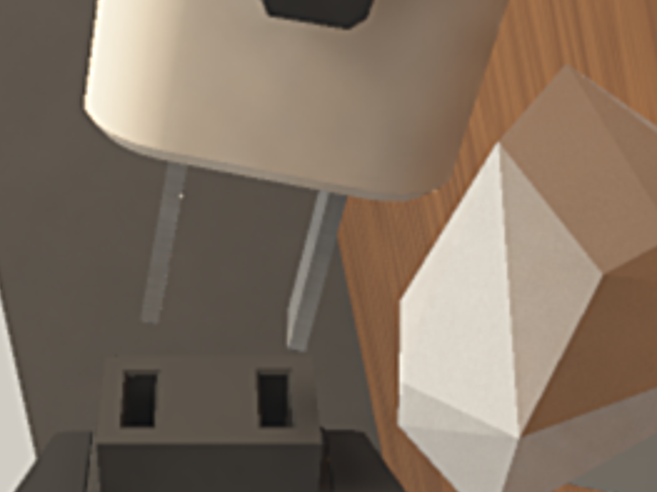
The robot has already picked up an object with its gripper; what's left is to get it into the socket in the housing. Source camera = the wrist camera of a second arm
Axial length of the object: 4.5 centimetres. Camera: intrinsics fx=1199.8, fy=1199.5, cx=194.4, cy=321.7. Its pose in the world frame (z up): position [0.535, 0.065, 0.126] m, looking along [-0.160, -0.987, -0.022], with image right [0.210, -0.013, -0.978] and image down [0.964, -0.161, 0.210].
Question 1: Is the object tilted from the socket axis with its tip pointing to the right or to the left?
Left
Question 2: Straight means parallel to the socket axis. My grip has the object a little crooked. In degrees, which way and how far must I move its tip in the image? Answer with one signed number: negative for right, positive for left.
-10°
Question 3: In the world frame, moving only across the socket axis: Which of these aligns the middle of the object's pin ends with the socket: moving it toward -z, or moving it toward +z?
+z
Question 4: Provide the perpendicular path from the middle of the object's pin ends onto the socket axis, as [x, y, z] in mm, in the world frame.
[-1.8, -1.4, 1.1]
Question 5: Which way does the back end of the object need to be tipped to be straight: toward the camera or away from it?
The back end needs to be tipped toward the camera.
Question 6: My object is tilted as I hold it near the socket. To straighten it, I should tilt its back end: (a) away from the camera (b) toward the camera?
b
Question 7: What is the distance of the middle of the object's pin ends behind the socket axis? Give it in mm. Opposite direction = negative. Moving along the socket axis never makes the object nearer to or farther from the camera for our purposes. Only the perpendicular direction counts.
-2.0
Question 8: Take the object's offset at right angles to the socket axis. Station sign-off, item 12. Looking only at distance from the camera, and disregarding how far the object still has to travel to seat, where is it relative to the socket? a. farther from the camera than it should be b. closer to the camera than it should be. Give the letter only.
b
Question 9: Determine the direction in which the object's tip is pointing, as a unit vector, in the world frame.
[0.67, -0.67, 0.33]
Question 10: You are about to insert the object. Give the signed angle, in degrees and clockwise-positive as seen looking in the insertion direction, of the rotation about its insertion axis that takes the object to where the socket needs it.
-5°
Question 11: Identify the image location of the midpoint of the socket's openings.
(208, 397)
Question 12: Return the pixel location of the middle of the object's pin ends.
(224, 319)
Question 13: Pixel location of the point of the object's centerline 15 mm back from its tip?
(258, 165)
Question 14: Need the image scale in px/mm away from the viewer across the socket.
7.1
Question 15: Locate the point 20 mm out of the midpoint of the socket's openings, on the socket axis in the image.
(207, 218)
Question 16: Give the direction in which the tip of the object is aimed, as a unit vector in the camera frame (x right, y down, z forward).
[-0.17, 0.82, 0.55]
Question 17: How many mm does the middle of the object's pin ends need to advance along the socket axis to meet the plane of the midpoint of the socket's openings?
10.9 mm
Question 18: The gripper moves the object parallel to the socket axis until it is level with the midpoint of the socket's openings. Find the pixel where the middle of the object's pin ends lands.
(223, 412)
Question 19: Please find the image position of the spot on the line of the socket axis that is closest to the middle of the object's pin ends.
(208, 305)
